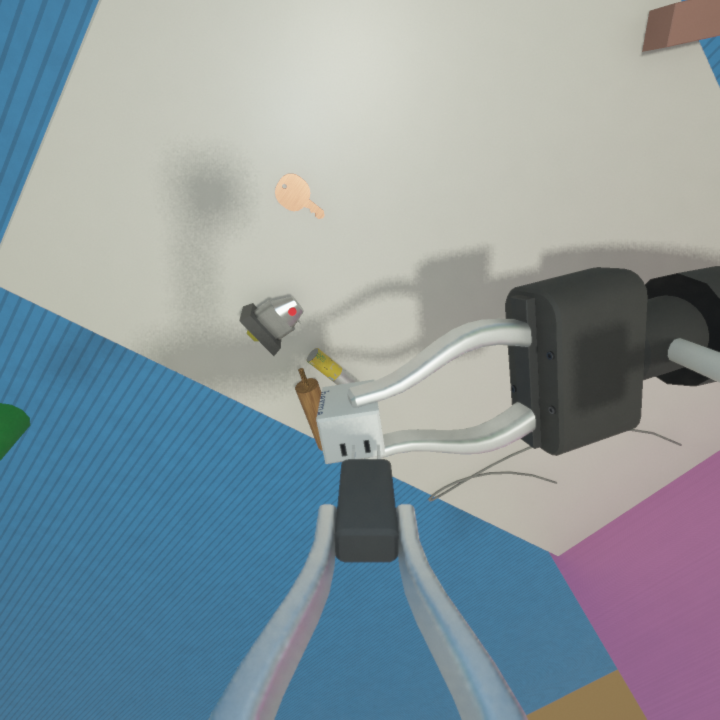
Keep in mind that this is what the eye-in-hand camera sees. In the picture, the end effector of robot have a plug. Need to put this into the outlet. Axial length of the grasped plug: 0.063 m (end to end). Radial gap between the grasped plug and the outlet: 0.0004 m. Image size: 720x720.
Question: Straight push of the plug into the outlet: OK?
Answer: Not yet. Tilt the plug's back end 2.8° toward the viewer, pivoting on its tip. Roll it 8.1° anticlockwise, as seen from its back end. Shift the plug 5.6 mm to the left and 1.7 mm away from the viewer. Then push it straight in.
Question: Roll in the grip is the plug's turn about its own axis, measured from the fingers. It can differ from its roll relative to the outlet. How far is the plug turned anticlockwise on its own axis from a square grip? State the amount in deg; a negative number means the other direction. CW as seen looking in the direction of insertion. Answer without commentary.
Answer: 0.0
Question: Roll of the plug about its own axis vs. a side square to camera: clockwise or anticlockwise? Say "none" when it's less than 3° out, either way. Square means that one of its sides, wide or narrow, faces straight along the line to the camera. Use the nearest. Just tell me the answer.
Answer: none
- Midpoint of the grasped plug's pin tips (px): (366, 449)
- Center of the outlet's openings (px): (355, 448)
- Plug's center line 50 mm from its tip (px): (366, 522)
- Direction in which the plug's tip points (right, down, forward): [0.01, -0.36, 0.93]
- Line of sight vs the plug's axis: 34.3°
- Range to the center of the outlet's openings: 20.9 cm
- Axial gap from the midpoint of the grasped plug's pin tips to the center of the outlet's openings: 4.4 mm
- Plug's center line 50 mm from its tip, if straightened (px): (370, 517)
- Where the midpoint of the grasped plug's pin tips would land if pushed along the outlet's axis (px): (365, 445)
